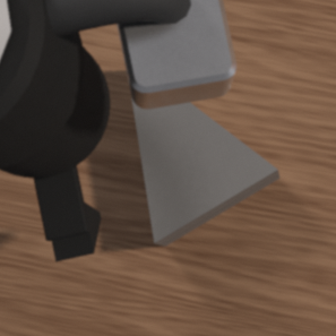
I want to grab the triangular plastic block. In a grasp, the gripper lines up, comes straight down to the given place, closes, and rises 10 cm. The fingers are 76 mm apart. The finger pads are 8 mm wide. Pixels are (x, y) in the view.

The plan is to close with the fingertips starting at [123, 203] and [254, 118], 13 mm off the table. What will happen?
It's held firmly, and lifts cleanly.
